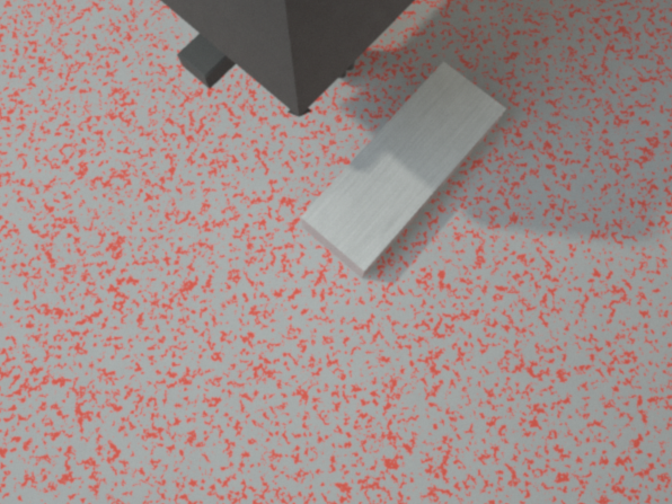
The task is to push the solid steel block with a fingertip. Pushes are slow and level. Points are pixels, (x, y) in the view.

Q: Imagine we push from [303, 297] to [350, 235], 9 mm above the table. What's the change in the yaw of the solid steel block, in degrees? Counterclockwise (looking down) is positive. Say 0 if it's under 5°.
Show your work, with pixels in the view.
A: In the view, it goes mostly up.
The center of mass is at [403, 169].
The push's line passes through the center of mass.
Pushing up, through the center of mass, slides it with almost no turn.
Answer: 0
